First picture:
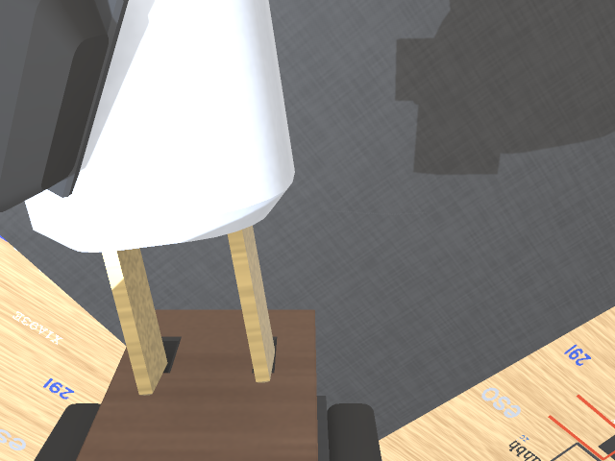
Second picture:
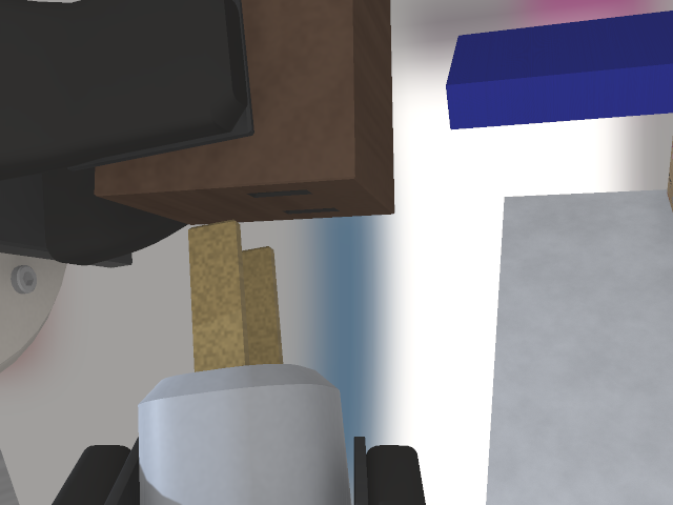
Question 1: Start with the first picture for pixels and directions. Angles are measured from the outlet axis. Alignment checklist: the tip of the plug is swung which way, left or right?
right

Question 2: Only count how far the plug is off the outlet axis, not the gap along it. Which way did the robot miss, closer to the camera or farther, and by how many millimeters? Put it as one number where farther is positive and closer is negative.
-9 mm

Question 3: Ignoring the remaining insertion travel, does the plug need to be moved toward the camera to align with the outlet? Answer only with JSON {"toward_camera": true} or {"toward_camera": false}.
{"toward_camera": false}

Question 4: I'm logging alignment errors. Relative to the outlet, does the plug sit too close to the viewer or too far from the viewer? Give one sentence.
It sits too close to the viewer.

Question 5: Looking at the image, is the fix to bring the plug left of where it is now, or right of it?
The fix is to bring it right.

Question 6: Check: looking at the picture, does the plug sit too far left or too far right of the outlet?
Too far left

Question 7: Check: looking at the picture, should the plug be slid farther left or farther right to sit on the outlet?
Farther right

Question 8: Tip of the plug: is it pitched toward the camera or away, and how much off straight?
Toward, 9°

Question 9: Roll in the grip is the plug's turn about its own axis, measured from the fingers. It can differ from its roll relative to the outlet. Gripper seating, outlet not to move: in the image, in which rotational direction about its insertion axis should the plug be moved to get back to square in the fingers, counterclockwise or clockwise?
Clockwise

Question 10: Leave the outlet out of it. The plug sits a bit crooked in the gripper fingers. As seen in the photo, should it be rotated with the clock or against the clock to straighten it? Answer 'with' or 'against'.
with
